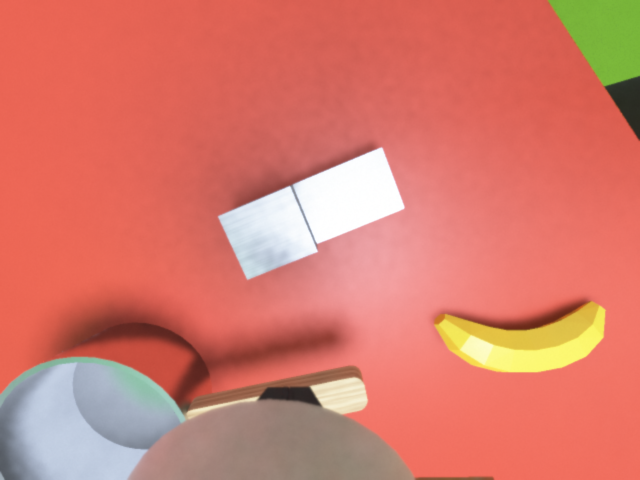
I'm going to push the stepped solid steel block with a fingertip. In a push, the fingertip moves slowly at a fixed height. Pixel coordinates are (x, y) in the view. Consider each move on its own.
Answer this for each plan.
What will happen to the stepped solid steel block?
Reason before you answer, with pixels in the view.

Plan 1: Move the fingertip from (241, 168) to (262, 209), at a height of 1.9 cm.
Center of mass: (299, 216)
Looking along the push, its line passes 1.8 cm right of the center of mass.
Pushing on the right turns it counterclockwise.
Answer: It slides, and turns counterclockwise by about 10° (seen from above).

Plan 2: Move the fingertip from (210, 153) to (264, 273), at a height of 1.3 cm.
Center of mass: (299, 216)
Looking along the push, its line passes 3.7 cm right of the center of mass.
Pushing on the right turns it counterclockwise.
Answer: It slides, and turns counterclockwise by about 50° (seen from above).

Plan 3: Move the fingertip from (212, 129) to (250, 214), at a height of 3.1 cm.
Center of mass: (299, 216)
Looking along the push, its line passes 2.6 cm right of the center of mass.
Pushing on the right turns it counterclockwise.
Answer: It slides, and turns counterclockwise by about 15° (seen from above).
